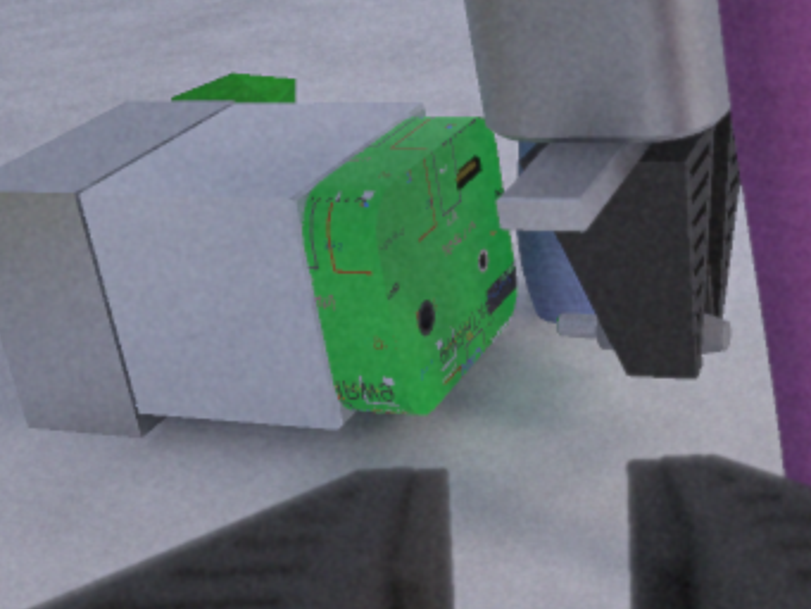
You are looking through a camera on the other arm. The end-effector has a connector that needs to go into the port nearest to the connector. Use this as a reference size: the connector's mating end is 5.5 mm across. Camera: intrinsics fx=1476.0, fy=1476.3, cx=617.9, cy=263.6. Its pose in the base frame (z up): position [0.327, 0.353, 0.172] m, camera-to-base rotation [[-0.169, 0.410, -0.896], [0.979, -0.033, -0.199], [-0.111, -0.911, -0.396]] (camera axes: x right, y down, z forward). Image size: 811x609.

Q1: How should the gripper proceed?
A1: It's lined up and straight, so push it straight in.
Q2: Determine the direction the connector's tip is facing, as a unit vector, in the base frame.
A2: [-0.19, -0.98, 0.00]
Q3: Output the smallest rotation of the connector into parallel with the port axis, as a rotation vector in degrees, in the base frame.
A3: [0, 0, 2]
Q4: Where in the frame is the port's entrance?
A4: [426, 318]
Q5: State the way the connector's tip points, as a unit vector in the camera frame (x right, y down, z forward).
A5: [-0.93, -0.05, 0.37]
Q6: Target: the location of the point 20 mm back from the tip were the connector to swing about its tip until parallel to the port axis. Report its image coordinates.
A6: [643, 328]
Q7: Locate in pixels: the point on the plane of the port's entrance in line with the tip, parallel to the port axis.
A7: [426, 317]
